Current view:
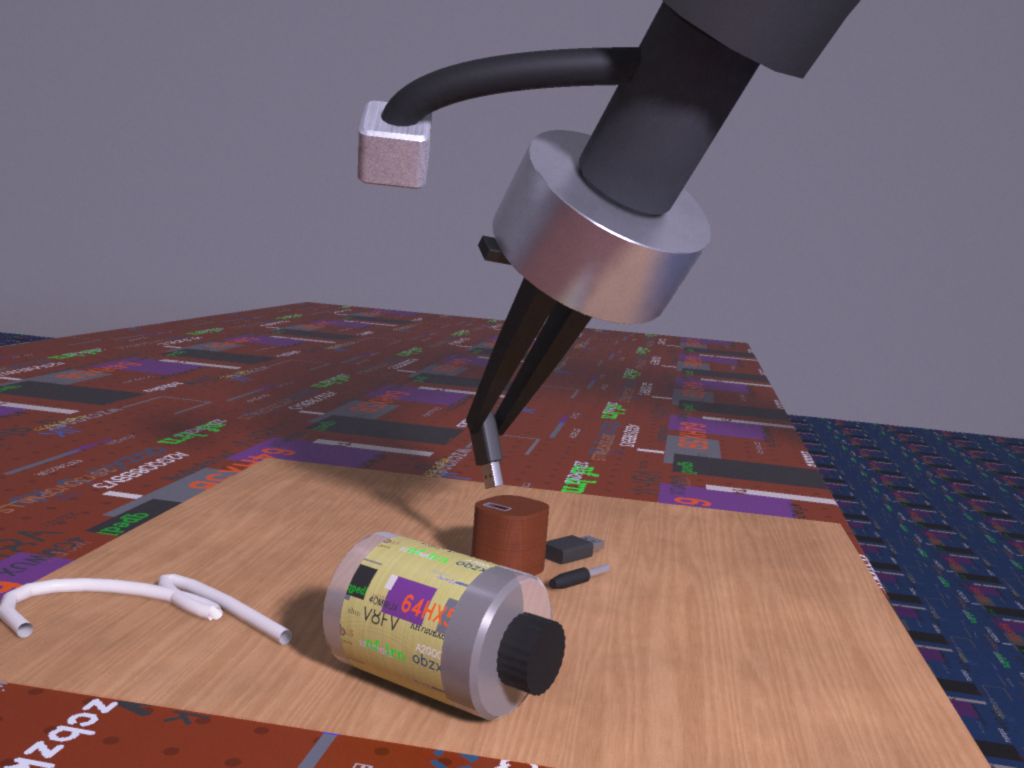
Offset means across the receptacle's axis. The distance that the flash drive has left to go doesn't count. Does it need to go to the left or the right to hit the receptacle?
right
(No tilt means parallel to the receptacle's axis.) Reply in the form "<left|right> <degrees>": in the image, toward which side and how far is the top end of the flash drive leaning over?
left 15
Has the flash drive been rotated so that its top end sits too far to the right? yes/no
no
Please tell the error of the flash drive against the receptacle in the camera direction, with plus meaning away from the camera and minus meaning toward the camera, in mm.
-3.4 mm
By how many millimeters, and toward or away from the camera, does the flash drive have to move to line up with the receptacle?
3.4 mm away from the camera.
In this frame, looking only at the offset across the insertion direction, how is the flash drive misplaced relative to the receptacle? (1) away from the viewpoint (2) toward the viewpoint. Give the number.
2
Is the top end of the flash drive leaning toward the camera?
No
